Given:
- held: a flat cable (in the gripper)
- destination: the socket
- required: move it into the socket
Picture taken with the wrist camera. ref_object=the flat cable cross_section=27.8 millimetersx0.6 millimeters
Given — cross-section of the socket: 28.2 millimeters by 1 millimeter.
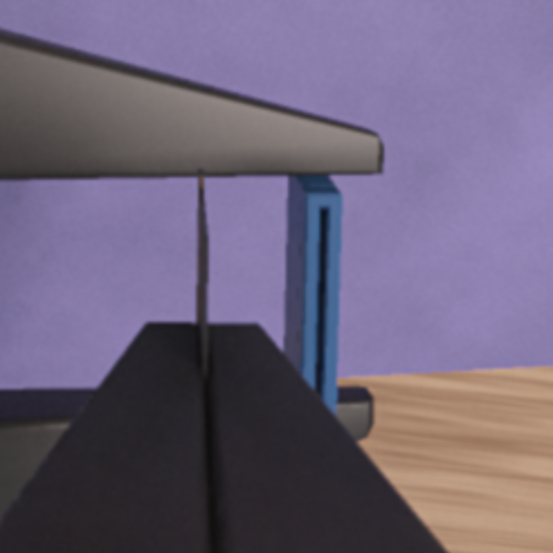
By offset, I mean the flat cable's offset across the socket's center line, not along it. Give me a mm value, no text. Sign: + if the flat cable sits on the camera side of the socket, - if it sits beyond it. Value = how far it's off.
10.8
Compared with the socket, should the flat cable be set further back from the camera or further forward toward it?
Further back
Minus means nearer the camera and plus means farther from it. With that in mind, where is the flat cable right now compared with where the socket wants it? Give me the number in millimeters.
-10.8 mm
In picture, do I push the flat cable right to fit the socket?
Yes
